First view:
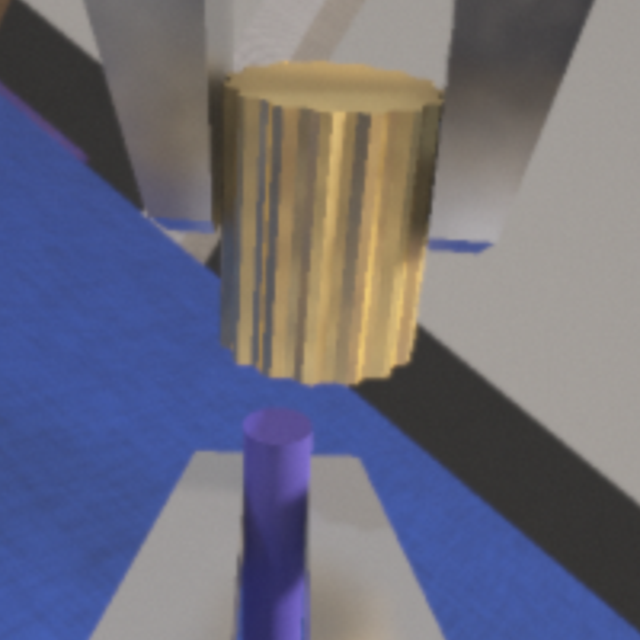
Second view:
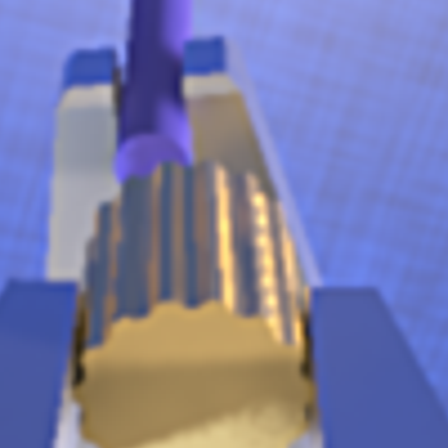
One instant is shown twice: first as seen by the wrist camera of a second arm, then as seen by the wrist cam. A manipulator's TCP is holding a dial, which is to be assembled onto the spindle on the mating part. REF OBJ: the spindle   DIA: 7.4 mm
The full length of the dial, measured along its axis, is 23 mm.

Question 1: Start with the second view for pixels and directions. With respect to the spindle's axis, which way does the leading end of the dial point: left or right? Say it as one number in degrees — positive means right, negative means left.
-1

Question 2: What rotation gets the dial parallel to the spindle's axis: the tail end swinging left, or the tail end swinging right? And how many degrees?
1 degree left

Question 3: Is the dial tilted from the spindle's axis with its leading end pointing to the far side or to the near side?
far side

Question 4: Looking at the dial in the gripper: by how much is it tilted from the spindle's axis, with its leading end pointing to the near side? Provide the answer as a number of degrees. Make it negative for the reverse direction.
-2

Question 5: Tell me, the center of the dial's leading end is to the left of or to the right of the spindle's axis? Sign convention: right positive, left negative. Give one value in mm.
4

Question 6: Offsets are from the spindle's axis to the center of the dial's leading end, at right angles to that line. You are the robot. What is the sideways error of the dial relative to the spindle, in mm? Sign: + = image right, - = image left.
+4 mm

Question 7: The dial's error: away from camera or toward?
Away from the camera.

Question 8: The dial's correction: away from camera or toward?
Toward the camera.
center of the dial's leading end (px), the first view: (315, 339)
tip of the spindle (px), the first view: (277, 425)
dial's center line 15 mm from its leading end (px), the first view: (327, 183)
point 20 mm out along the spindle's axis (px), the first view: (283, 244)
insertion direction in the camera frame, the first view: [-0.03, 0.80, 0.60]
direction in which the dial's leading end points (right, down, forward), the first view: [-0.05, 0.82, 0.58]
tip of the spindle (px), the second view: (152, 167)
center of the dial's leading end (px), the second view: (190, 252)
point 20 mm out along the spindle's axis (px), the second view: (146, 281)
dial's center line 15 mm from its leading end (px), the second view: (192, 344)
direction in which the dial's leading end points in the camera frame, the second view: [-0.03, -0.56, 0.83]
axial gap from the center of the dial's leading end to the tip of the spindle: 12 mm
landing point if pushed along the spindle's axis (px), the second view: (190, 188)
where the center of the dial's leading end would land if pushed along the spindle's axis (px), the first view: (310, 440)

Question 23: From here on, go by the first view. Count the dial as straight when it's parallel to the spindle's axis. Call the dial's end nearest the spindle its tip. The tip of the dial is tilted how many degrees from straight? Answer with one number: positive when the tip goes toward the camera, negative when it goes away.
+2°

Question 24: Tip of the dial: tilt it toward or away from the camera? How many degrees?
Away, 2°
